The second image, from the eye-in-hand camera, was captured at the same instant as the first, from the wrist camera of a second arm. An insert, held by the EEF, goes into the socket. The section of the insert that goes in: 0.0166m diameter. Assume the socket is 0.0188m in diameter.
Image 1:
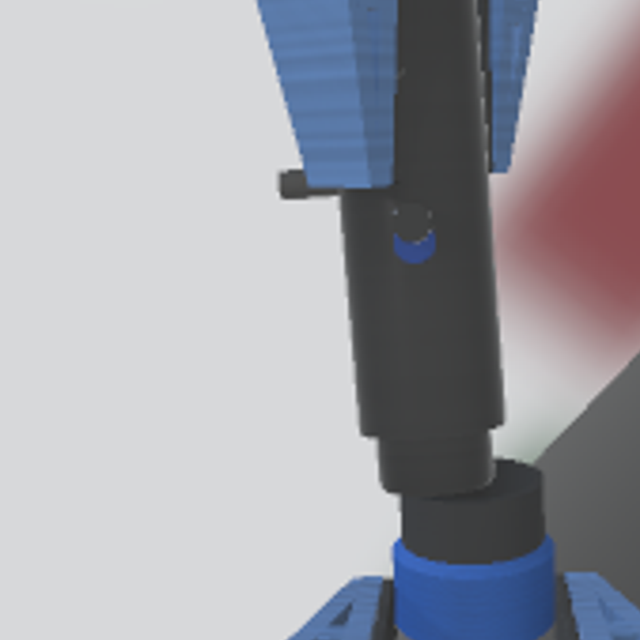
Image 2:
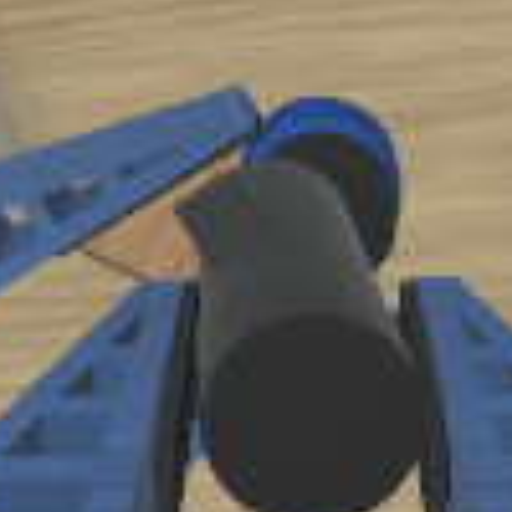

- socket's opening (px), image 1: [471, 478]
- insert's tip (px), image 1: [437, 484]
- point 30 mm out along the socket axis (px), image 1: [466, 280]
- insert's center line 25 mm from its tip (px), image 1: [423, 312]
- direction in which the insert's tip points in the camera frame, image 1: [0.08, 0.99, 0.13]
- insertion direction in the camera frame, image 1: [0.03, 0.97, 0.25]
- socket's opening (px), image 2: [321, 223]
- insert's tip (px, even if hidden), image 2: [269, 218]
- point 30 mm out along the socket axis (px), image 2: [326, 311]
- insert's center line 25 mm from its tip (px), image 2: [280, 270]
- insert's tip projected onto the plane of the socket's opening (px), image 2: [269, 215]
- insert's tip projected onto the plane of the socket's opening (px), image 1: [437, 491]
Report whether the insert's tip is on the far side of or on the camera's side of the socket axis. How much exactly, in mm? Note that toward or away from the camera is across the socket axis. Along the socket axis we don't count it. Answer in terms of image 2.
camera's side, 1.1 mm
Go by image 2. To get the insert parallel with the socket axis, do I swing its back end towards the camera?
no
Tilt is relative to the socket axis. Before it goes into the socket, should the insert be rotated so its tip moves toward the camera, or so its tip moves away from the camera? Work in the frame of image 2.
It should be rotated so its tip moves toward the camera.
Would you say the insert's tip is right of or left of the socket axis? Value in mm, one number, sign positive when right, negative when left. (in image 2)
-7.5
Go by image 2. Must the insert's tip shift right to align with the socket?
yes
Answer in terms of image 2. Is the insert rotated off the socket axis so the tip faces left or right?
left
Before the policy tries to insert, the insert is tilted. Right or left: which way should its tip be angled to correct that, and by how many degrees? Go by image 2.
Right, 4 degrees
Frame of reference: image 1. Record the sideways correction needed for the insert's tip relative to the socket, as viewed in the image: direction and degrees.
Left, 3°
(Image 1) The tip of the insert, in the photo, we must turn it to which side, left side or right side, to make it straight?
left
